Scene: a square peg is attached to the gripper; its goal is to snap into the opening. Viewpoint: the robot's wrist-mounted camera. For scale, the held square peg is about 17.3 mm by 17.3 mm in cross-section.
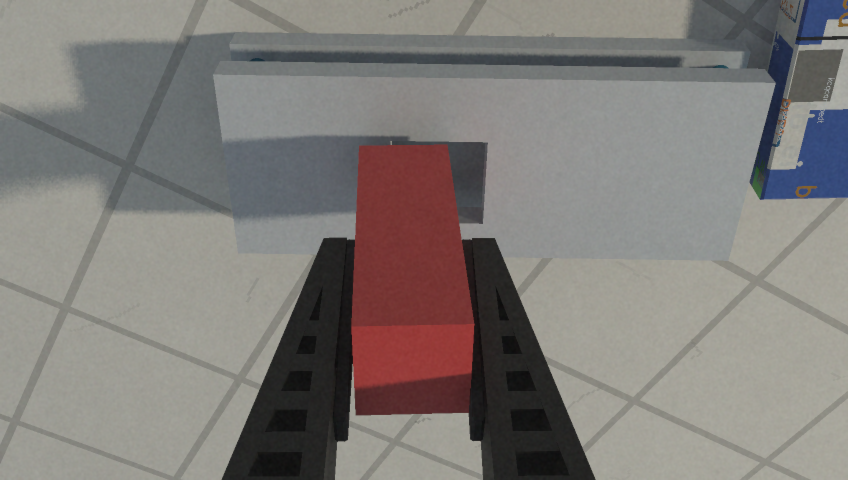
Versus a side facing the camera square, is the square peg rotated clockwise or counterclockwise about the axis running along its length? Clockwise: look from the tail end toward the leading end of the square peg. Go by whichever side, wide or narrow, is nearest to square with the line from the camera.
Clockwise
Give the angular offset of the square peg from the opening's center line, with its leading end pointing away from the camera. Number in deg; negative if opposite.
1
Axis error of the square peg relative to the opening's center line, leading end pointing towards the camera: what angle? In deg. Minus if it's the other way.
-1
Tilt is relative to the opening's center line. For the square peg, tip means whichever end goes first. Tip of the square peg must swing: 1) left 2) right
2
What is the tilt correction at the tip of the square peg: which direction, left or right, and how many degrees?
Right, 3°
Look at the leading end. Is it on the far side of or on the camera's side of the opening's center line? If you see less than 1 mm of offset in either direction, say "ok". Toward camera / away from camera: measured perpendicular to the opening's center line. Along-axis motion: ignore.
Camera's side
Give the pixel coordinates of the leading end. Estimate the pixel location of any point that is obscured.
x=403, y=183
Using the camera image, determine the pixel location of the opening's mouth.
x=438, y=183
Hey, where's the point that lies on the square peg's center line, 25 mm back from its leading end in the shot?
x=406, y=253
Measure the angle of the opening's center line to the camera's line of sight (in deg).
31
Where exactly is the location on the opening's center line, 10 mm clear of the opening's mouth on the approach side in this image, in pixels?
x=438, y=209
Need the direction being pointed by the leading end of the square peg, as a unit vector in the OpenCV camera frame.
[-0.04, -0.55, 0.83]
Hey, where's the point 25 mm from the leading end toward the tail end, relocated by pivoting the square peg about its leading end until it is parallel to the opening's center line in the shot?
x=399, y=256
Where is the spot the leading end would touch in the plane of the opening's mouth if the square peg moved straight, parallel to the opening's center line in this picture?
x=404, y=170
